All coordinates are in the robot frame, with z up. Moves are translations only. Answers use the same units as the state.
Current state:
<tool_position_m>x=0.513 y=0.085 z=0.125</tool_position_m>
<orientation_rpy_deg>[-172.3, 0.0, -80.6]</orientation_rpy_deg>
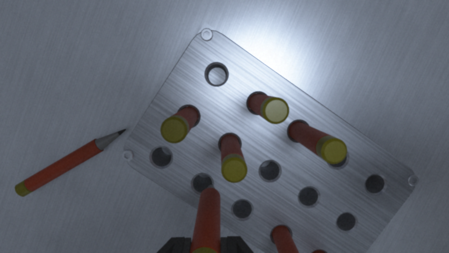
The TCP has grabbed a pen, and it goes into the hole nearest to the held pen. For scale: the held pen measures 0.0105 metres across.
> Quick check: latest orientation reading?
[-172.3, 0.0, -80.6]
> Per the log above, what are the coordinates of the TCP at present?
x=0.513 y=0.085 z=0.125
